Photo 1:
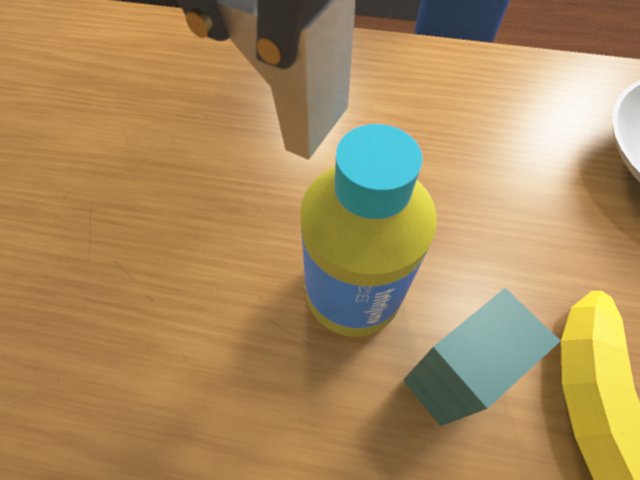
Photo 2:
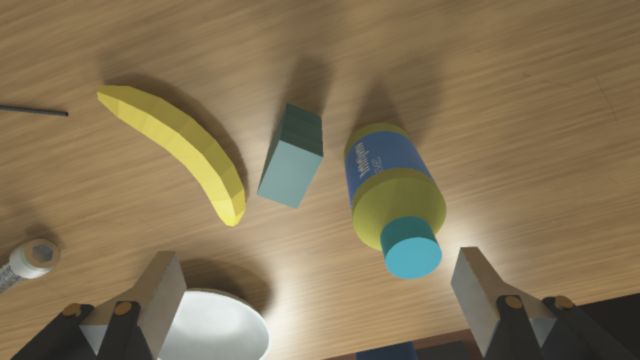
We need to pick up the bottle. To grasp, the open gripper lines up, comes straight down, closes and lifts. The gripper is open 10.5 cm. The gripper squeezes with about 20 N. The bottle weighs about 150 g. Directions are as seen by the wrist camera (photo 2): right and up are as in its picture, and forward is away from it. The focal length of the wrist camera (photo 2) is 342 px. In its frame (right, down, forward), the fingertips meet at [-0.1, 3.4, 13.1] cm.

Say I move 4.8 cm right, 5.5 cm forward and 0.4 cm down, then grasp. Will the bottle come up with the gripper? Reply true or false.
true
